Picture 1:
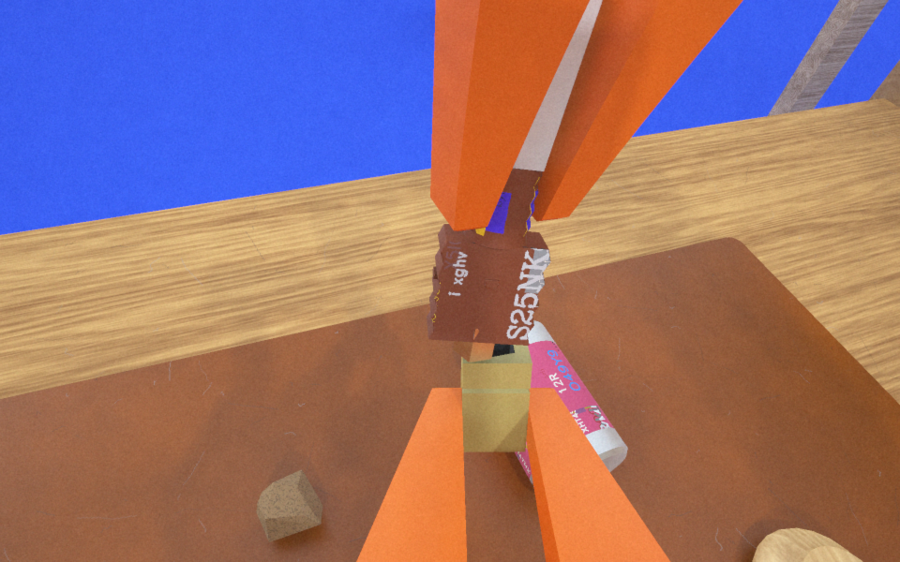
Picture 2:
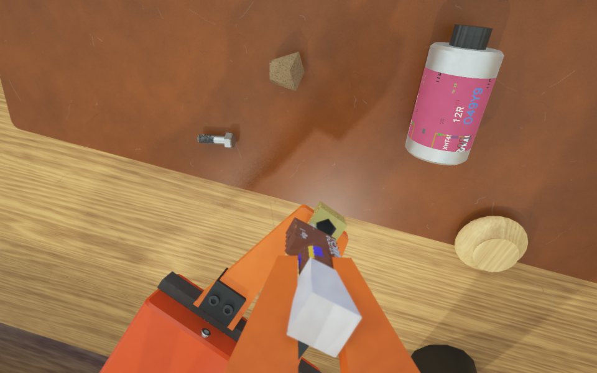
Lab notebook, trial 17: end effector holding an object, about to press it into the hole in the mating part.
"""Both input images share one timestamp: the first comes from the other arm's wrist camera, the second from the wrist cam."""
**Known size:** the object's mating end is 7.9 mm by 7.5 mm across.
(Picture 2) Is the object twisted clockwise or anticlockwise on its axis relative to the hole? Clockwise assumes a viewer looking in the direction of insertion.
Anticlockwise
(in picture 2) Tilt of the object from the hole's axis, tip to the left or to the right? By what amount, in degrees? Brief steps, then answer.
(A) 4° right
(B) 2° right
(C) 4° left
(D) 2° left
Tip at (310, 231)
50 mm back along its center line: (319, 293)
If it were straight, that would be at (307, 269)
The difference has a component of 12.3 px to the right
At about 3.57 px/mm, that's 12.3 / 3.57 = 3.4 mm
Its rear end leans asin(3.4 / 50) = 4° that way, so its tip points to the left
Answer: C
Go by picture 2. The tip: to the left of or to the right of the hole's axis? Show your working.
Tip at (310, 231), hole at (325, 229)
Gap along the axis ≈ 1.4 mm
Pushed straight in, it lands at (310, 231)
Its miss has a component of 15.1 px to the left
Scale that way ≈ 2.34 px/mm
Offset = 15.1 / 2.34 = 6.5 mm
Answer: Left
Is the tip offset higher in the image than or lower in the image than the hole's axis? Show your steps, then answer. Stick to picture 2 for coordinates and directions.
Tip at (310, 231), hole at (325, 229)
Gap along the axis ≈ 1.4 mm
Pushed straight in, it lands at (310, 231)
Its miss has a component of 2.3 px toward the bottom of the picture
Scale that way ≈ 2.3 px/mm
Offset = 2.3 / 2.3 = 1.0 mm
Answer: Lower
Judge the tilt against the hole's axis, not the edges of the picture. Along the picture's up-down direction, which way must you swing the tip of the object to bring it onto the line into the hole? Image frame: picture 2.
Downward
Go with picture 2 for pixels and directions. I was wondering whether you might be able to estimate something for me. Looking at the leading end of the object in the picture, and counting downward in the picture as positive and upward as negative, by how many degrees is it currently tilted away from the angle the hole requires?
-8°
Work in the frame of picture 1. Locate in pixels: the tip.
(473, 351)
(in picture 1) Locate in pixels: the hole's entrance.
(494, 345)
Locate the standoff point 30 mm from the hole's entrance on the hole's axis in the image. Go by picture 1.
(500, 207)
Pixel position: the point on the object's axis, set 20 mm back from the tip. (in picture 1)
(490, 263)
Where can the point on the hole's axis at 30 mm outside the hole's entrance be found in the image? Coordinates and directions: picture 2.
(327, 247)
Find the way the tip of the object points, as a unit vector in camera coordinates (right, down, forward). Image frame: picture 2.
[-0.02, -0.22, 0.98]
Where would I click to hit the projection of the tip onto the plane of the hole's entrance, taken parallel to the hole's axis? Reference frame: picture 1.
(472, 357)
